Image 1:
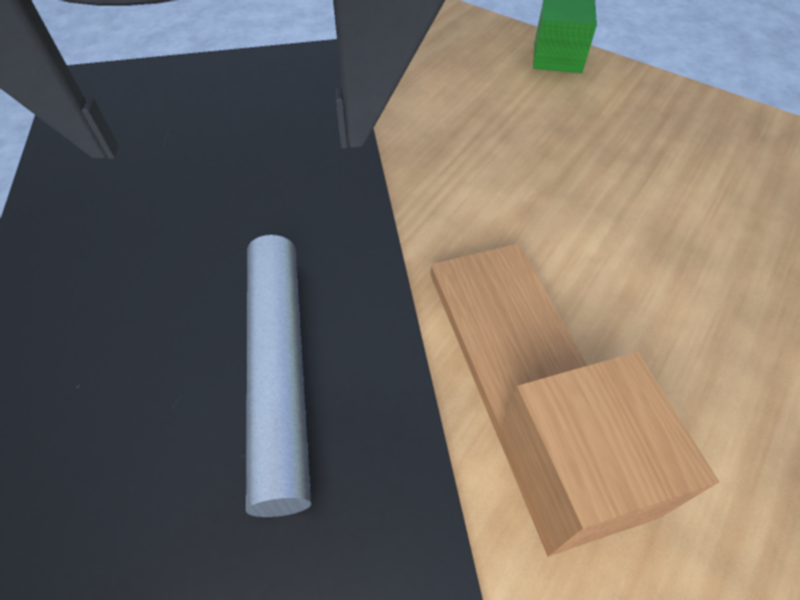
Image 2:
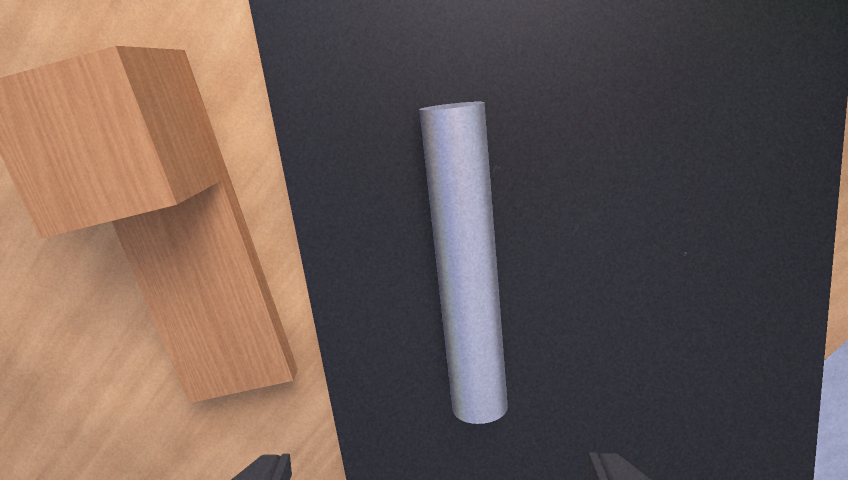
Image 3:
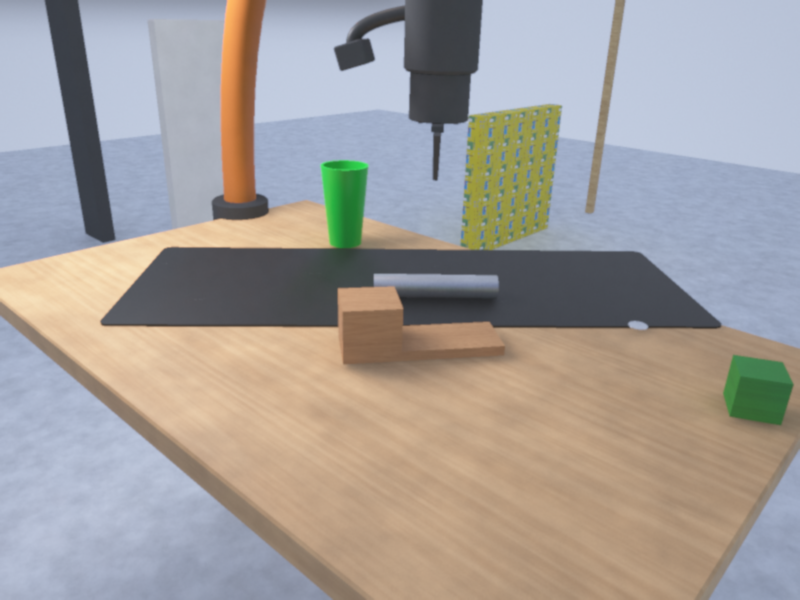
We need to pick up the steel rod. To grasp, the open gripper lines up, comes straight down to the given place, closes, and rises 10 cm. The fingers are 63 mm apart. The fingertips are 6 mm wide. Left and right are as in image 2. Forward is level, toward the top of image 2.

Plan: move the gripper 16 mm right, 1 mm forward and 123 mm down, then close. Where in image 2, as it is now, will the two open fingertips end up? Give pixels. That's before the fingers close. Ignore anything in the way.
(399, 265) and (549, 263)

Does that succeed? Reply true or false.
false

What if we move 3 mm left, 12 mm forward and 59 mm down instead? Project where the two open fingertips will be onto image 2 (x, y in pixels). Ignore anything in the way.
(324, 299) and (529, 297)

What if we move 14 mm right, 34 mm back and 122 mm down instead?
(395, 341) and (540, 340)
